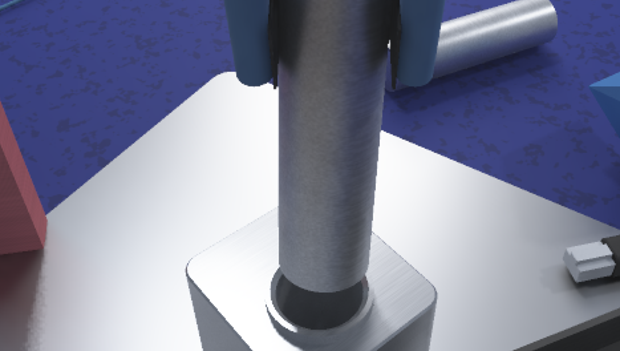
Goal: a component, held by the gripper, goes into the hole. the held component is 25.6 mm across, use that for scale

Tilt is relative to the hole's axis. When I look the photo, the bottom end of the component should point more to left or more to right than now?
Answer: right
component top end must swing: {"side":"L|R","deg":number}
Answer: {"side":"L","deg":3}
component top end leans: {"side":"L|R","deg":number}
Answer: {"side":"R","deg":3}
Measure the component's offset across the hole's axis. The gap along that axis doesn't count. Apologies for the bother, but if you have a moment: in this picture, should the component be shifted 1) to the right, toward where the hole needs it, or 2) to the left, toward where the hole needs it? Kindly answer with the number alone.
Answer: 2
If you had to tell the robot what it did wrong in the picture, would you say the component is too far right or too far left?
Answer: I'd say it's too far right.
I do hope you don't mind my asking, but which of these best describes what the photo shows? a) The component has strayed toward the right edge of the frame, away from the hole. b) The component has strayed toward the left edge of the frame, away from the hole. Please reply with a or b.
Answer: a
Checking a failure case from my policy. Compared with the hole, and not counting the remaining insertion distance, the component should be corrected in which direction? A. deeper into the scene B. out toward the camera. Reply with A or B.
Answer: B
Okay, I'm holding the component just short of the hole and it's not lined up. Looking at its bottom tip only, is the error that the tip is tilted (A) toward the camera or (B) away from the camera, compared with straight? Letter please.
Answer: A
